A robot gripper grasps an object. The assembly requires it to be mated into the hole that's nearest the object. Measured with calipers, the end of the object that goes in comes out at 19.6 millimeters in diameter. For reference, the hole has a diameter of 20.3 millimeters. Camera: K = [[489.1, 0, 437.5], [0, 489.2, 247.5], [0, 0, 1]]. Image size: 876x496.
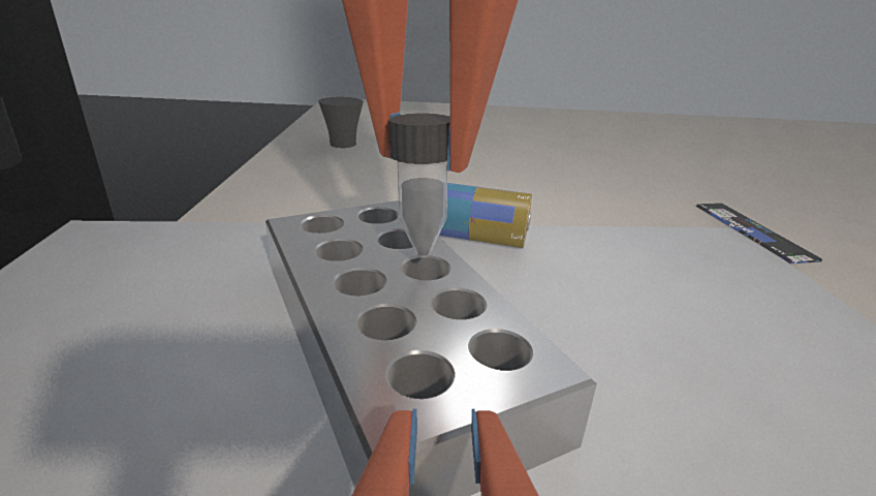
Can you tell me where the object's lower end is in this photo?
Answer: (423, 255)

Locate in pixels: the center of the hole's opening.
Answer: (425, 267)

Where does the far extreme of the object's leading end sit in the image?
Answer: (423, 252)

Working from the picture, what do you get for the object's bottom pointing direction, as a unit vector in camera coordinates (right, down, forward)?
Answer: [0.00, 0.90, 0.43]

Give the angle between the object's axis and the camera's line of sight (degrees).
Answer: 64°

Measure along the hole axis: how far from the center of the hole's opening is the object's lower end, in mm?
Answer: 6.3 mm

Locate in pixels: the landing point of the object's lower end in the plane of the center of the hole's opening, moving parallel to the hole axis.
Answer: (423, 268)

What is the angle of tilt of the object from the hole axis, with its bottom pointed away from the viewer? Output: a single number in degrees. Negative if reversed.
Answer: -2

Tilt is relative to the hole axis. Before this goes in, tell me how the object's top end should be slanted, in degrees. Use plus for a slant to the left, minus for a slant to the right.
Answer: -2°

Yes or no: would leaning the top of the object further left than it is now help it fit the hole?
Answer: no
